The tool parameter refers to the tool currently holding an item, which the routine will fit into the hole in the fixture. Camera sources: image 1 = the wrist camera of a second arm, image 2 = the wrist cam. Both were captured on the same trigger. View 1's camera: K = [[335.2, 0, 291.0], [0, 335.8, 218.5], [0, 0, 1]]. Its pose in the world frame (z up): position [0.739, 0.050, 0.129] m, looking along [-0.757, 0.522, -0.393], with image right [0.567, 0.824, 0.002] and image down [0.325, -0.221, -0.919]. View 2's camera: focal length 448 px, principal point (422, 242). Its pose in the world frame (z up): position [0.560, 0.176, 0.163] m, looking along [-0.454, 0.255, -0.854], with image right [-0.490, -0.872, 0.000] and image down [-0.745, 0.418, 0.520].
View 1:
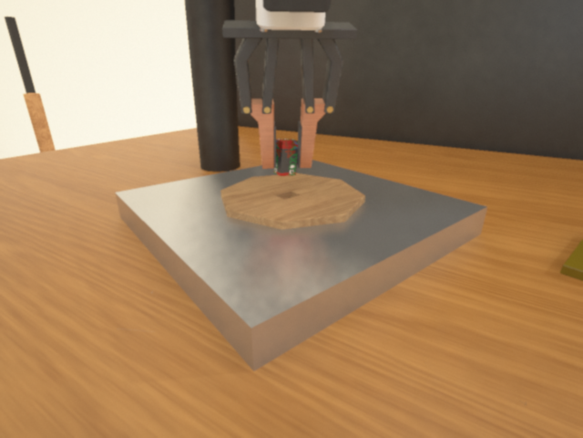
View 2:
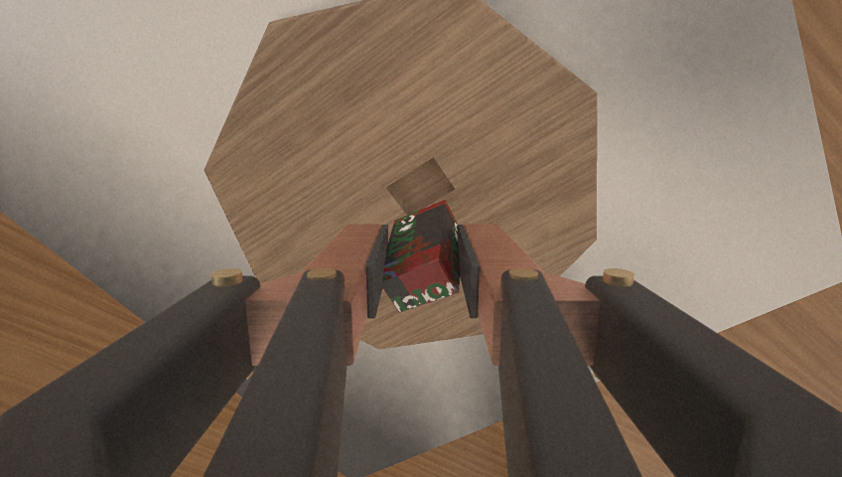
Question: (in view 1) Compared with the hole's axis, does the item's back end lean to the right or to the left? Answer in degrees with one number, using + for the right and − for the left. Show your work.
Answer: Leading end at (284, 174)
20 mm back along its center line: (286, 151)
If it were straight, that would be at (284, 151)
The difference has a component of 2.1 px to the right
At about 1.19 px/mm, that's 2.1 / 1.19 = 1.8 mm
Its back end leans asin(1.8 / 20) = 5° that way, so its leading end points to the left
So: 5
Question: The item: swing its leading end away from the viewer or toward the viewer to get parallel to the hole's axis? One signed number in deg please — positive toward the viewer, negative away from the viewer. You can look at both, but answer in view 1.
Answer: -2
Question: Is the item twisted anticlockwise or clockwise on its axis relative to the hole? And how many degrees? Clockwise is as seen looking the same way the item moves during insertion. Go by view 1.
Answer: 7° clockwise
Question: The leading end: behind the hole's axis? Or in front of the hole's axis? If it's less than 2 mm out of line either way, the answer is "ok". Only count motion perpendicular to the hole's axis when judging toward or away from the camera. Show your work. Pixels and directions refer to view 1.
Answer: View 1: leading end at (284, 174), hole at (287, 195)
View 2: leading end at (428, 224), hole at (420, 188)
Let g be the gap along the axis, d the offset away from view 1's camera, and s the offset to the right in view 1
s ≈ -2.4 mm
In view 1 it looks 17.9 mm out along the axis: 0.94 g + 0.33 d = 17.9
In view 2 it looks 10.2 mm out along the axis: 0.41 g + 0.91 d - 0.06 s = 10.2
Solving: g = 18.0 mm, d = 2.9 mm
So: behind
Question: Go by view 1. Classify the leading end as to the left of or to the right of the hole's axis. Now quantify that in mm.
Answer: 2.4 mm left
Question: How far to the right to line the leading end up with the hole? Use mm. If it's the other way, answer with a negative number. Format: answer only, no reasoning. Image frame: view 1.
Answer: 2.4
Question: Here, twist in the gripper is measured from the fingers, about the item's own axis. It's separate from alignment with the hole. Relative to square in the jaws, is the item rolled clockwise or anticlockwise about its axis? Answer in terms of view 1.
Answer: anticlockwise
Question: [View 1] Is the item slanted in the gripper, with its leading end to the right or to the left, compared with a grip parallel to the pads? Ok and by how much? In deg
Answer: 5° left
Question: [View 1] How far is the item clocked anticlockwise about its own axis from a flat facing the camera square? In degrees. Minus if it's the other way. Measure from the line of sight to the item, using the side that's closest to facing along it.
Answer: 32
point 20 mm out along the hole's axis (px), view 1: (287, 172)
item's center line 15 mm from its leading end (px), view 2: (423, 253)
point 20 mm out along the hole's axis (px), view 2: (420, 218)
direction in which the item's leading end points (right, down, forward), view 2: [0.09, -0.54, 0.84]
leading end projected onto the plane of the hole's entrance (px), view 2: (427, 197)
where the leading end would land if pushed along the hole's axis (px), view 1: (285, 194)
